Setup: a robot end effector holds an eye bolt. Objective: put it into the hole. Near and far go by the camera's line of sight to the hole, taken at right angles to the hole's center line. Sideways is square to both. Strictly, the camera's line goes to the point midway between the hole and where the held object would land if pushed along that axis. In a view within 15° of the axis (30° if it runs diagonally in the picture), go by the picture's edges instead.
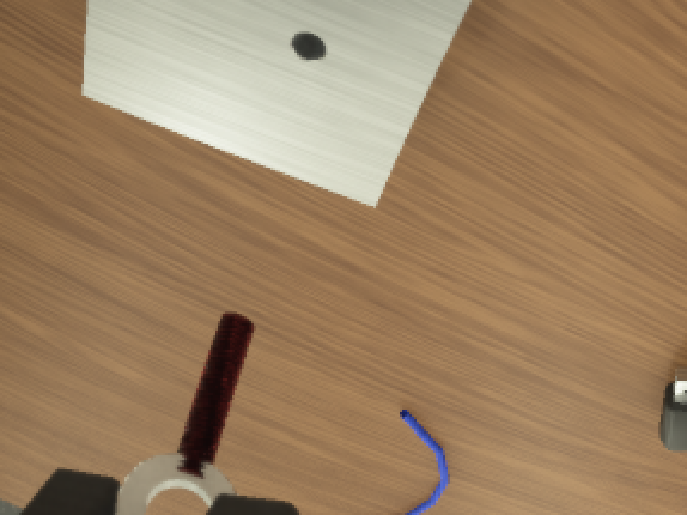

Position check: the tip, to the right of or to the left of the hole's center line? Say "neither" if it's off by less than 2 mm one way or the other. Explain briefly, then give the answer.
Tip at [238, 322], hole at [308, 47]
Gap along the axis ≈ 52.0 mm
Pushed straight in, it lands at [339, 62]
Its miss has a component of 34.2 px to the right
Scale that way ≈ 5.82 px/mm
Offset = 34.2 / 5.82 = 5.9 mm
Answer: right
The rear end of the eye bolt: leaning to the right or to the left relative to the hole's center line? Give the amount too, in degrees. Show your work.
Tip at [238, 322]
20 mm back along its center line: [195, 458]
If it were straight, that would be at [195, 458]
The difference has a component of 0.0 px to the right
At about 8.05 px/mm, that's 0.0 / 8.05 = 0.0 mm
Its rear end leans asin(0.0 / 20) = 0° that way
Answer: 0 deg
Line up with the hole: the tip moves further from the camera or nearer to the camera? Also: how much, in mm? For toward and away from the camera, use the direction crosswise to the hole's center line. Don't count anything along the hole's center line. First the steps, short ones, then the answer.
Tip at [238, 322], hole at [308, 47]
Gap along the axis ≈ 52.0 mm
Pushed straight in, it lands at [339, 62]
Its miss has a component of 0.1 px further from the camera
Scale that way ≈ 4.31 px/mm
Offset = 0.1 / 4.31 = 0.0 mm
Answer: 0.0 mm
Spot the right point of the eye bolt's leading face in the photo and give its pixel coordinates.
[254, 328]
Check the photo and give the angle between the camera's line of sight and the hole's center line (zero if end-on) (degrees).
44
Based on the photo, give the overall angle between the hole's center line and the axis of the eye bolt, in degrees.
0
